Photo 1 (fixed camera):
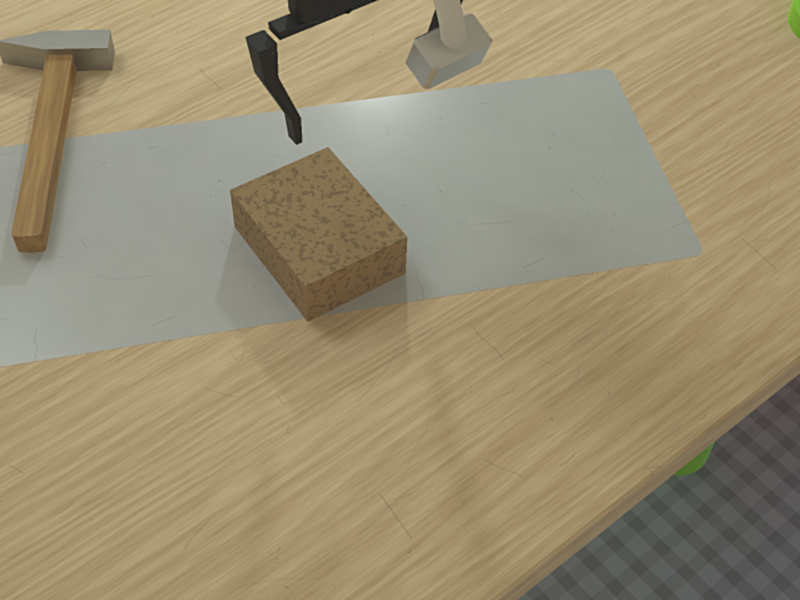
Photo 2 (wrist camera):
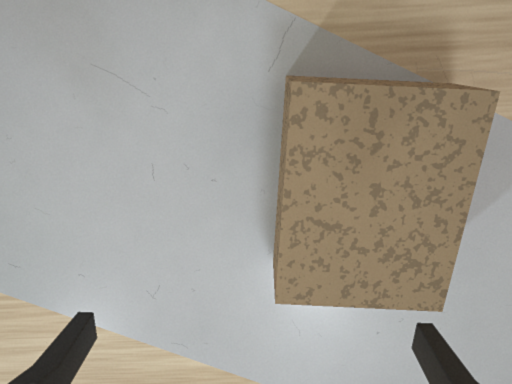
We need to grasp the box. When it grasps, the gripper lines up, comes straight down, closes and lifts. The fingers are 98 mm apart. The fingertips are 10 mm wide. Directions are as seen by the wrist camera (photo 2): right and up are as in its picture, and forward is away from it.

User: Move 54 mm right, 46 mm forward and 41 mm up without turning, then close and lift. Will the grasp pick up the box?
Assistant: Yes.
